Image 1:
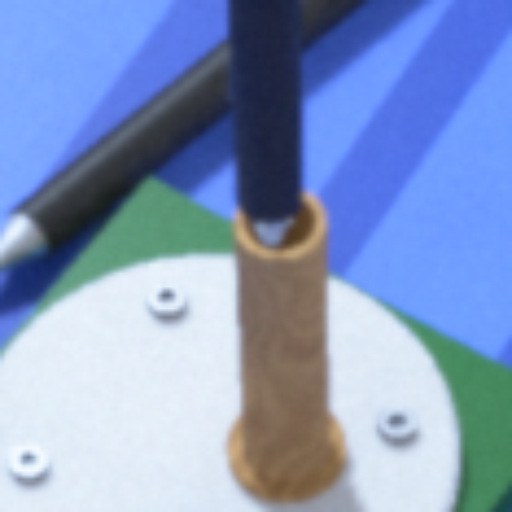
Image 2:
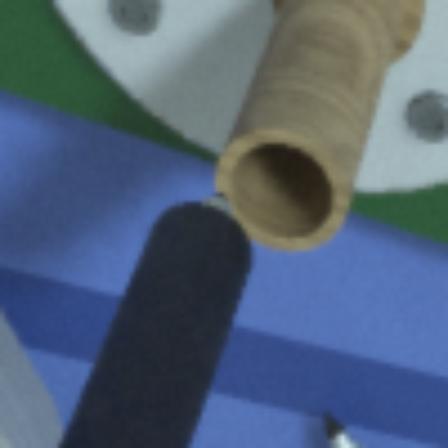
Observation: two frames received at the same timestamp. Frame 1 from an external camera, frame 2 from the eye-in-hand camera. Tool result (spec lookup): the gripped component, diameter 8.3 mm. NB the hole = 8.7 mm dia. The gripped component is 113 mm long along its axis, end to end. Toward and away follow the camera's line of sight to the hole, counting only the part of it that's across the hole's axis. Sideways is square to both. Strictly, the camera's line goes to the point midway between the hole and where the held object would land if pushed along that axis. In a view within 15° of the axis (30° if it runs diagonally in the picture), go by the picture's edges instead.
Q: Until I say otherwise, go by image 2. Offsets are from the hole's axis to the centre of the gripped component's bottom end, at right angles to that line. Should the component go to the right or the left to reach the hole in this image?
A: The right
